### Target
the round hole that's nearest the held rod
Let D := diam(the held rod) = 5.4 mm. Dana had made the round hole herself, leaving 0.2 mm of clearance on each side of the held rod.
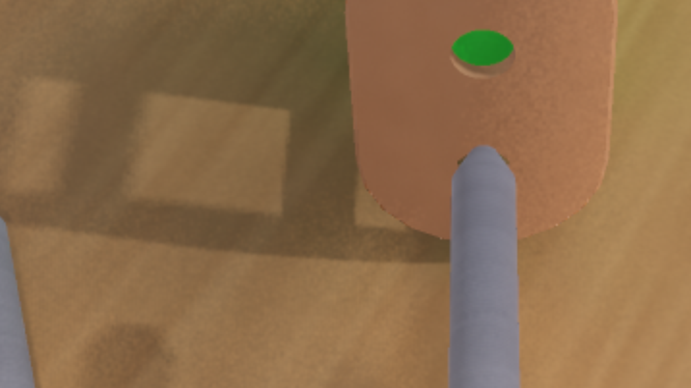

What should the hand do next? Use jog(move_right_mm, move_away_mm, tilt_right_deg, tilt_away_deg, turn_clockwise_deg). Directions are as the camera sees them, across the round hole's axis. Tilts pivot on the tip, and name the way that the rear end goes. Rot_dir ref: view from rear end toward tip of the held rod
jog(0.0, 0.0, 0, 0, 0)
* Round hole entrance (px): (482, 54)
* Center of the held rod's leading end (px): (483, 156)
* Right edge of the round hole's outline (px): (515, 54)
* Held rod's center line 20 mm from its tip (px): (484, 337)
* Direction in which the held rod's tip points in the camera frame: [-0.01, -0.73, 0.69]
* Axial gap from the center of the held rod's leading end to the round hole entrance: 0.013 m
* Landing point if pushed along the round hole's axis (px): (482, 54)
